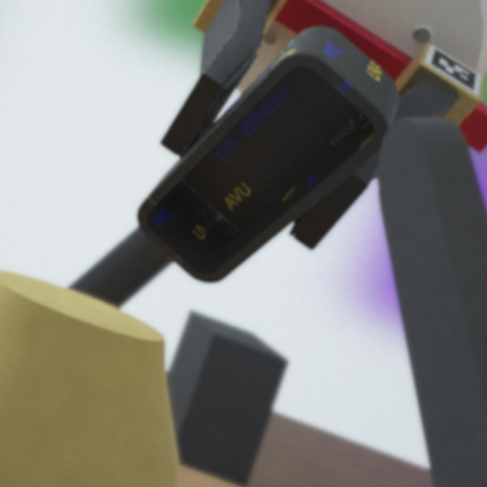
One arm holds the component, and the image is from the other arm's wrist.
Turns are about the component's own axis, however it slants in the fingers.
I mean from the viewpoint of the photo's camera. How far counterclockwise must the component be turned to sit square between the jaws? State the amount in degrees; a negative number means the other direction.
9

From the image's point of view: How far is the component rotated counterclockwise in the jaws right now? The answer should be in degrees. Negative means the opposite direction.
-9

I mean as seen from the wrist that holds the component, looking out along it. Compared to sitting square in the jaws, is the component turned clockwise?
No
